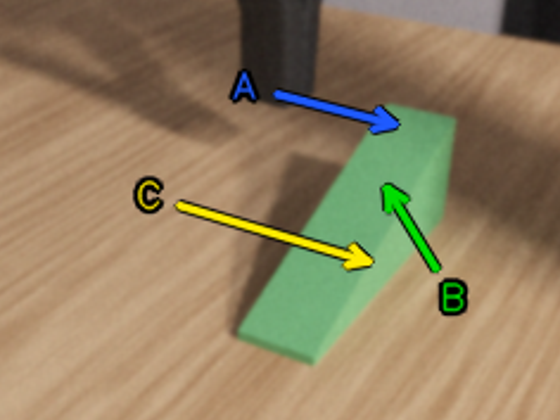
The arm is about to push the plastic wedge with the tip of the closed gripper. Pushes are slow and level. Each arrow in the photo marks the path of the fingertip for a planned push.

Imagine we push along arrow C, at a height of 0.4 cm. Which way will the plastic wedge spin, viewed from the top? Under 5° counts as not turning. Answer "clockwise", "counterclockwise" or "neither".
counterclockwise
